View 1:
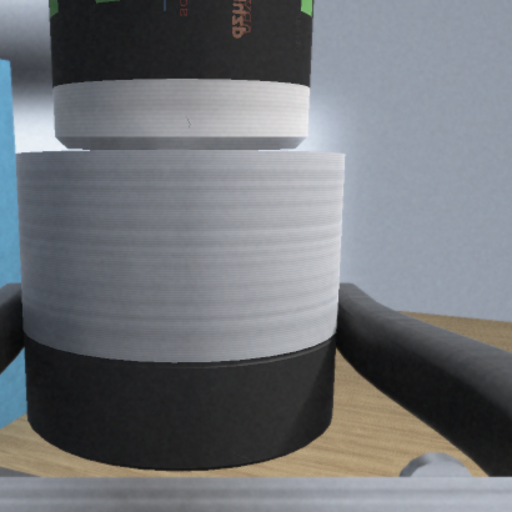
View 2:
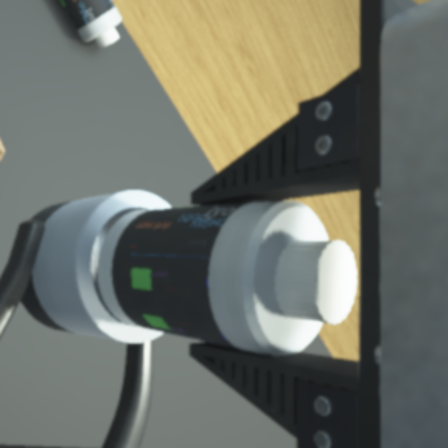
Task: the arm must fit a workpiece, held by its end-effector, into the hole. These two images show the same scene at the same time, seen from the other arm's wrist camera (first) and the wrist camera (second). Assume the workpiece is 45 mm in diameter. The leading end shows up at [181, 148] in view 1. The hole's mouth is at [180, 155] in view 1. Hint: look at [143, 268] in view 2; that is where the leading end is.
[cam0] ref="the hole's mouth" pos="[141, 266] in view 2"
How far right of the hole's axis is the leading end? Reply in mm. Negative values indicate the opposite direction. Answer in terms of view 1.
+0.2
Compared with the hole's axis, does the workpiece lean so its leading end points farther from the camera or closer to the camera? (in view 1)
farther
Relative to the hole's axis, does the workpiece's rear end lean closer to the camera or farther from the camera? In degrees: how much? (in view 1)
closer, 3 degrees
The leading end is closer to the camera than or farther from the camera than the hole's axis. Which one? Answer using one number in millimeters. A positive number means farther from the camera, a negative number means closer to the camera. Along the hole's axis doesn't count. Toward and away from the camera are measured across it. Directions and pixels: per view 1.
-0.6
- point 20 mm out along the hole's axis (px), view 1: [180, 39]
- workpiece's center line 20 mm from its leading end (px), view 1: [181, 30]
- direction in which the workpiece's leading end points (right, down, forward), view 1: [0.00, 0.97, 0.24]
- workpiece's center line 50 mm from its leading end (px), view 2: [247, 275]
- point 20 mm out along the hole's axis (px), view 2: [177, 266]
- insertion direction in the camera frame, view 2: [-0.71, 0.01, 0.71]
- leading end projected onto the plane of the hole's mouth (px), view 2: [141, 268]
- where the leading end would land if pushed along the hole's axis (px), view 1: [181, 155]
